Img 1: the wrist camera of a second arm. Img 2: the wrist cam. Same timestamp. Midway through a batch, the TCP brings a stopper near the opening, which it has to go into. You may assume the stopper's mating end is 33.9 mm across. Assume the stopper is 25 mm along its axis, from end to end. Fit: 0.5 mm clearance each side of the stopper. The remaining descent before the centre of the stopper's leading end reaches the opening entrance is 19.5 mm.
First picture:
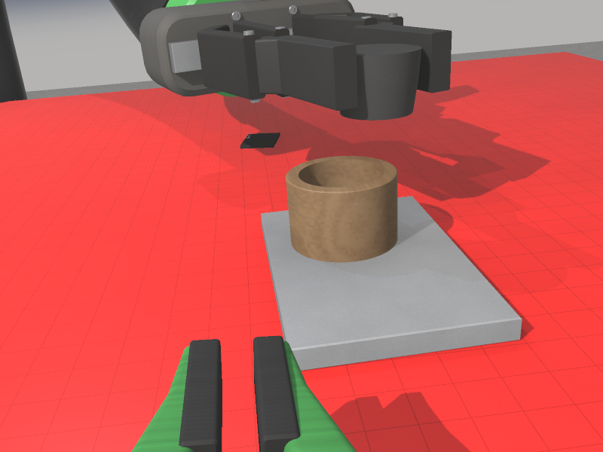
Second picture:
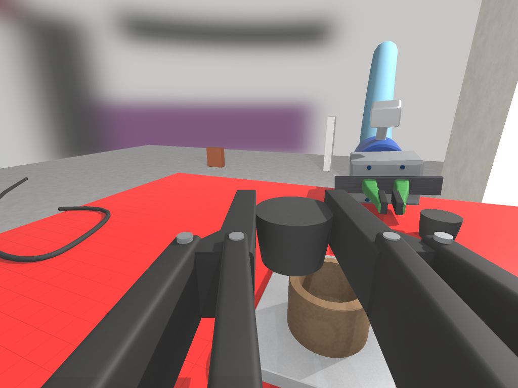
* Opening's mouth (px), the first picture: (341, 172)
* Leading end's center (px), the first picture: (376, 111)
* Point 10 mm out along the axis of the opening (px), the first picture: (340, 148)
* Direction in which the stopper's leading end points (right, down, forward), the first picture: [0.05, 0.92, 0.40]
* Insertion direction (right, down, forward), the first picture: [0.07, 0.91, 0.40]
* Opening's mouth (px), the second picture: (330, 279)
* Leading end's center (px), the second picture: (292, 257)
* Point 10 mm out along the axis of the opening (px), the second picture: (332, 263)
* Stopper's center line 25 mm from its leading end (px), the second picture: (293, 209)
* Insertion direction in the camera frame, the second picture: [0.00, 0.95, 0.31]
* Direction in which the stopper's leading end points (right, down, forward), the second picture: [0.02, 0.95, 0.32]
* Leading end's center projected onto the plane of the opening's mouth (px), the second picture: (290, 290)
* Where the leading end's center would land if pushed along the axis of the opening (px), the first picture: (377, 156)
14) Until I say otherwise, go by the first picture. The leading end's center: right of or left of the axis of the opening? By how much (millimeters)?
Right, 15.1 mm
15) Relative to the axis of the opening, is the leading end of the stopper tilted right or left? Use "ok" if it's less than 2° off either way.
ok
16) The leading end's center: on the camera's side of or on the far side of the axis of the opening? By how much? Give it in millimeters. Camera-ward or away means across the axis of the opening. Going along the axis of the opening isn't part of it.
Far side, 19.1 mm
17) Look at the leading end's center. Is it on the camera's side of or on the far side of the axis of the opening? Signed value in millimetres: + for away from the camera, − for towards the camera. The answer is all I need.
19.1
